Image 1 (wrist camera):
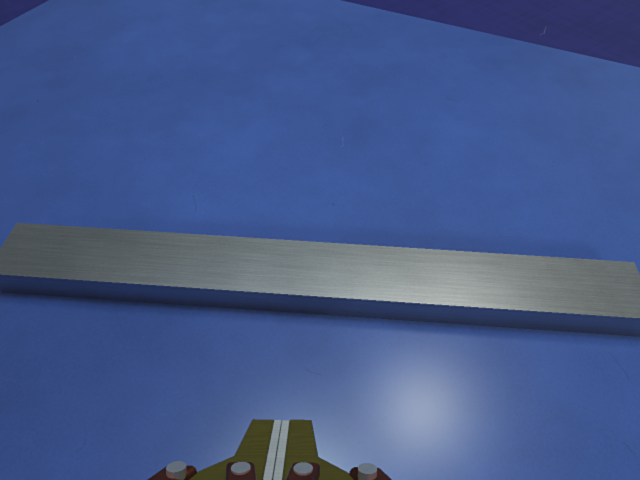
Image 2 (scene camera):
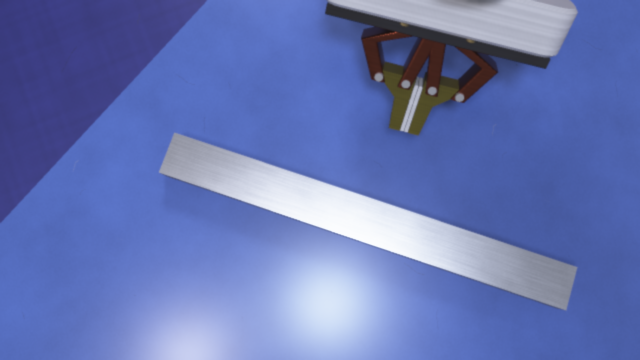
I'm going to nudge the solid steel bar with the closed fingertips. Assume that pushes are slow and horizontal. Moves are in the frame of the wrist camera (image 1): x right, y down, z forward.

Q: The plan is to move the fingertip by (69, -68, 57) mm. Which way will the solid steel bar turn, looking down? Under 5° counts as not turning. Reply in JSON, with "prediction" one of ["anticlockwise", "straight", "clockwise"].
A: {"prediction": "anticlockwise"}

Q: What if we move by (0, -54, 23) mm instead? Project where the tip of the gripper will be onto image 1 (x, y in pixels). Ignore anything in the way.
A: (286, 256)

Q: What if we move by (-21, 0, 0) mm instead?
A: (209, 440)
